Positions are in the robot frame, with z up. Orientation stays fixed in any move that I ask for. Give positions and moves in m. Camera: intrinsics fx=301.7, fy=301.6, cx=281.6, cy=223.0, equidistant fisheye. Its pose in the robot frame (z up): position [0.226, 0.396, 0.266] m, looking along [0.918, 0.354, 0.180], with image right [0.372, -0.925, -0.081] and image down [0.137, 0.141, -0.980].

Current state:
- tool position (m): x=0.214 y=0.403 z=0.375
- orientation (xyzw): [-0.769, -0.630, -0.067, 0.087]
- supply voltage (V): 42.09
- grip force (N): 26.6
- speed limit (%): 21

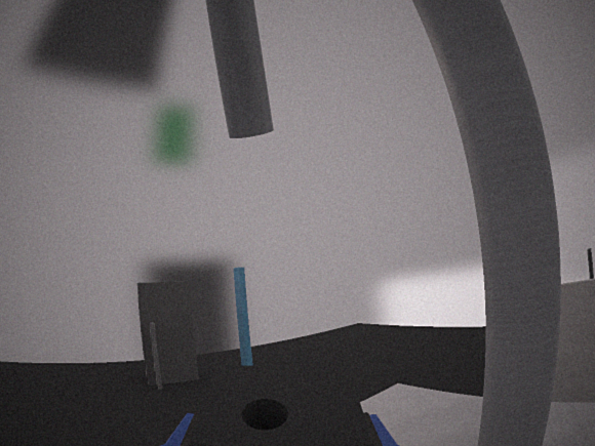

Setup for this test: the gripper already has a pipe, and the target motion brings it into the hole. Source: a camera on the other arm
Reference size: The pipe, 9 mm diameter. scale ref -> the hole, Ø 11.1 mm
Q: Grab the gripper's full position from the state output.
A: x=0.214 y=0.403 z=0.375
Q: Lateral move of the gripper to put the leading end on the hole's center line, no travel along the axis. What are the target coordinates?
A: x=0.209 y=0.399 z=0.373
